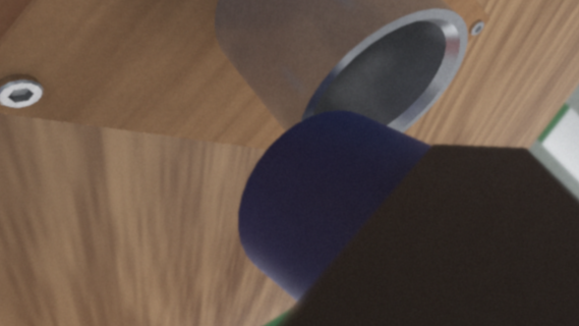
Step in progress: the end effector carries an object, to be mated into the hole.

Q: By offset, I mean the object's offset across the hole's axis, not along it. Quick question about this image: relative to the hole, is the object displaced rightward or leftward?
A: It's displaced leftward.

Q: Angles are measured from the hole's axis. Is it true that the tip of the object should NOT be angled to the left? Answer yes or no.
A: yes

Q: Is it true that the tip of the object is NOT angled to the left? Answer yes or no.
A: no

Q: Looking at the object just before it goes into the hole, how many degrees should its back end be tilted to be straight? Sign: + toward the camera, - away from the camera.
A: -23°

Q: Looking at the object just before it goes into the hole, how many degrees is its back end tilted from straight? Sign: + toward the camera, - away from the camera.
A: +23°

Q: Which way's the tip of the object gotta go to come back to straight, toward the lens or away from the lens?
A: Toward

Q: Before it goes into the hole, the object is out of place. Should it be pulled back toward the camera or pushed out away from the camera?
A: Pushed out

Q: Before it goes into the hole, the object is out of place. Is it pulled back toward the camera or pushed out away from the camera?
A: Pulled back

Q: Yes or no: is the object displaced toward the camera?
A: Yes
